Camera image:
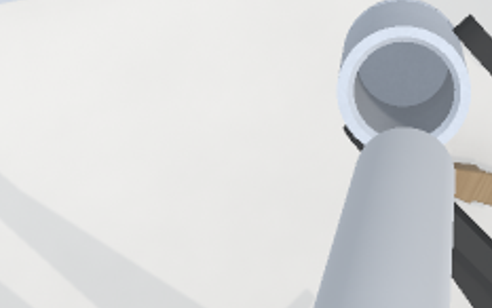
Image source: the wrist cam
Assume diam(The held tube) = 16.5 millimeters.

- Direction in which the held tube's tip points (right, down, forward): [-0.02, -0.33, 0.95]
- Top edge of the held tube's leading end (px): [403, 127]
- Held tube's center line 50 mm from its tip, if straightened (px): [408, 284]
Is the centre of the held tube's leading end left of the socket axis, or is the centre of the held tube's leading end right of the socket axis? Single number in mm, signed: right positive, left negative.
-0.3
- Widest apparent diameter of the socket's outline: 101 px
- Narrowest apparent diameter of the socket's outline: 98 px
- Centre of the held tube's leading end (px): [405, 176]
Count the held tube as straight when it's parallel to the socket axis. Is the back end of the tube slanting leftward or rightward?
It slants leftward.
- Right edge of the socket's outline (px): [454, 92]
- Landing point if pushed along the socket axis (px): [403, 138]
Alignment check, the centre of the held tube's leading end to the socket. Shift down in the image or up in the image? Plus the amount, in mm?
Up, 8.4 mm
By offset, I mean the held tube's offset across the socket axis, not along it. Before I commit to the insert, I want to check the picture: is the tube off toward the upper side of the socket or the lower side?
It's off toward the lower side in the picture.
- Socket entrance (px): [404, 92]
